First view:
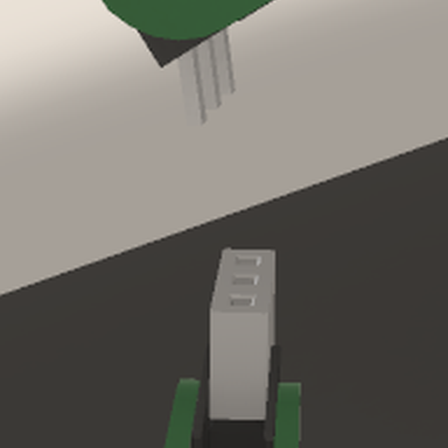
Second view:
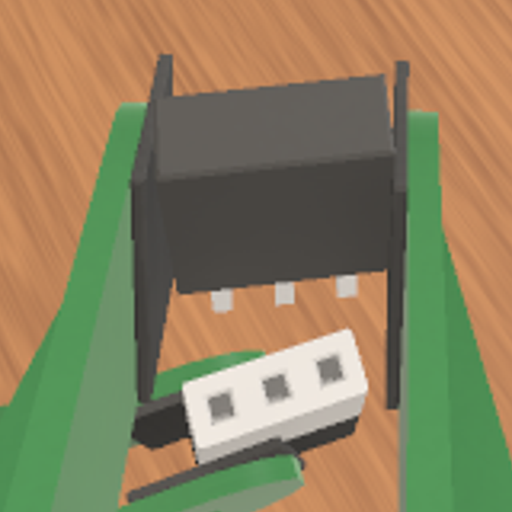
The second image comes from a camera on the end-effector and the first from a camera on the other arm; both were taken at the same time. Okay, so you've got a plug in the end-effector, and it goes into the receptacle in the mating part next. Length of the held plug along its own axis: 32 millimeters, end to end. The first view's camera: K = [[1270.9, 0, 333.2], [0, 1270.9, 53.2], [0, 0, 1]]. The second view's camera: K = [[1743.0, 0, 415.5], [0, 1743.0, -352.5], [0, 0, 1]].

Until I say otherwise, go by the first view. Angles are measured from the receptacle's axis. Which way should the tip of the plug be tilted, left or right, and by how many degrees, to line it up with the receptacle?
Left, 7.9 degrees
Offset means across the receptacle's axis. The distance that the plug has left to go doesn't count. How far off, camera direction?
1.7 mm too far from the camera.
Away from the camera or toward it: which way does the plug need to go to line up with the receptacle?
toward
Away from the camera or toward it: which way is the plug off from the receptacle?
away
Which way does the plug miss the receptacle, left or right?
left
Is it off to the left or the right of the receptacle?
left
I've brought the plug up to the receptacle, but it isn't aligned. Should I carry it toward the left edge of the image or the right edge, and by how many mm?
The right edge, 3.5 mm
